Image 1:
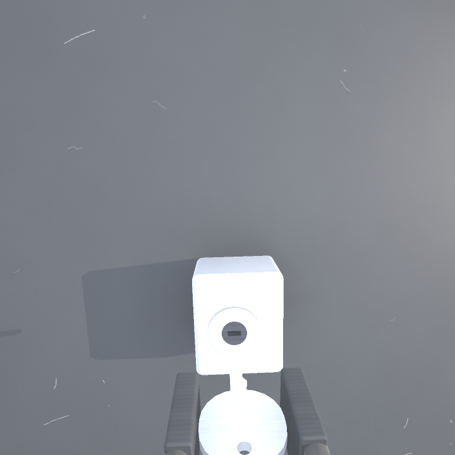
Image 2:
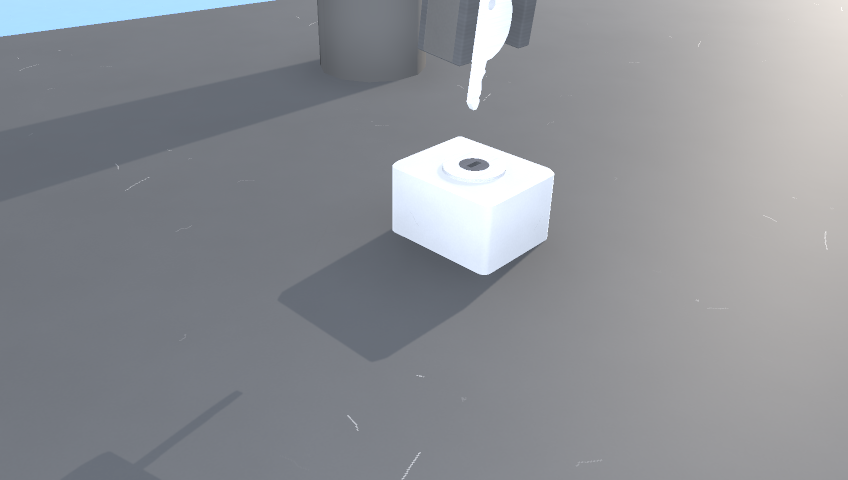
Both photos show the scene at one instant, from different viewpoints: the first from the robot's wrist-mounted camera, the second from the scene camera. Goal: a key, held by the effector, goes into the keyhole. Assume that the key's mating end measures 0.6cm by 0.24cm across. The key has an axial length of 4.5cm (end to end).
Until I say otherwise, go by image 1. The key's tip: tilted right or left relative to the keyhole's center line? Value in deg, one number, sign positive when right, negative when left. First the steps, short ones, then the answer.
Tip at (236, 357)
30 mm back along its center line: (241, 421)
If it were straight, that would be at (241, 413)
The difference has a component of 0.1 px right
At about 3.26 px/mm, that's 0.1 / 3.26 = 0.0 mm
Its back end leans asin(0.0 / 30) = 0° that way
Answer: 0
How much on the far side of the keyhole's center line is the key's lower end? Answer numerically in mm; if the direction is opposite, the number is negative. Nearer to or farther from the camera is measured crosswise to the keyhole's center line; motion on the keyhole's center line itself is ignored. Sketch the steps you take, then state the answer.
Image 1: tip at (236, 357), keyhole at (234, 333)
Image 2: tip at (473, 108), keyhole at (474, 164)
Let g be the gap along the axis, d the offset away from image 1's camera, and s the offset to the right in image 1
s ≈ 0.1 mm
In image 1 it looks 9.0 mm out along the axis: 0.48 g + 0.88 d = 9.0
In image 2 it looks 21.0 mm out along the axis: 0.91 g - 0.24 d + 0.33 s = 21.0
Solving: g = 22.5 mm, d = -2.0 mm
Answer: -2.0
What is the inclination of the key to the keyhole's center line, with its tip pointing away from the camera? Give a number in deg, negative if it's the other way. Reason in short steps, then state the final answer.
If it were straight, the key would be seen about 32° from end-on
It's seen about 38° from end-on
Its back end leans 38 - 32 = 6° away from the camera, so its tip points toward the camera
Answer: -6
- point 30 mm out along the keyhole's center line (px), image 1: (237, 373)
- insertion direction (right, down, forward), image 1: [-0.02, -0.17, 0.98]
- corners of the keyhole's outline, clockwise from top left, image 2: (466, 165), (476, 161), (481, 163), (471, 167)
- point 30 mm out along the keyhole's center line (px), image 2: (478, 90)
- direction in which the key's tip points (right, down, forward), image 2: [-0.10, 0.83, 0.56]
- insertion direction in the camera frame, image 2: [-0.02, 0.87, 0.50]
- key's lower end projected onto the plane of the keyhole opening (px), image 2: (470, 163)
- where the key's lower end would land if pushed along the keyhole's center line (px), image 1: (234, 329)
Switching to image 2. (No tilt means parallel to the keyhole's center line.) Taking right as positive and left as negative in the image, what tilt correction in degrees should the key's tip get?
5°
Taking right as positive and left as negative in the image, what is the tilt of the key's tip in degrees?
-5°
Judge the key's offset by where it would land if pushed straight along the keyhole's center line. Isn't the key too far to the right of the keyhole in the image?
No
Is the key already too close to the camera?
No
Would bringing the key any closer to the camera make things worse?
No
